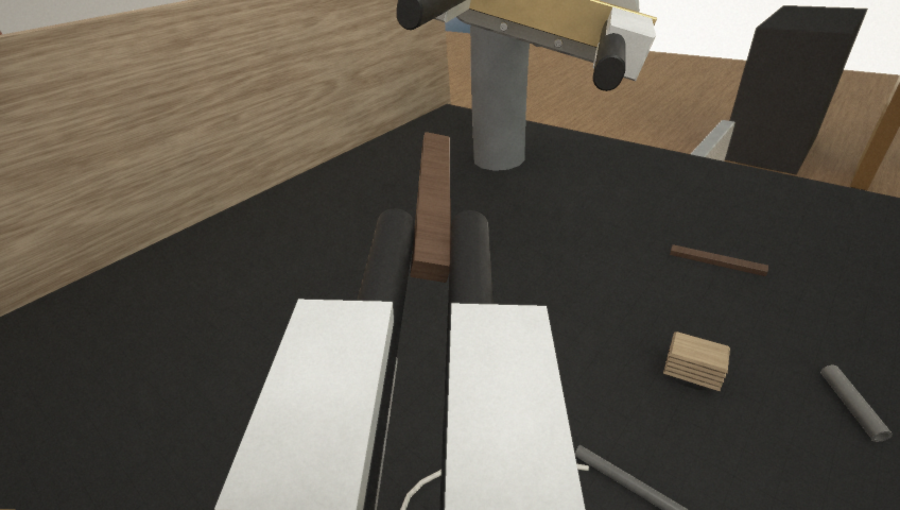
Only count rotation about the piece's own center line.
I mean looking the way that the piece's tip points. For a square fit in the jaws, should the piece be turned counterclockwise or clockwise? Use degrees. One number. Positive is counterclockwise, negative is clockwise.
11.6
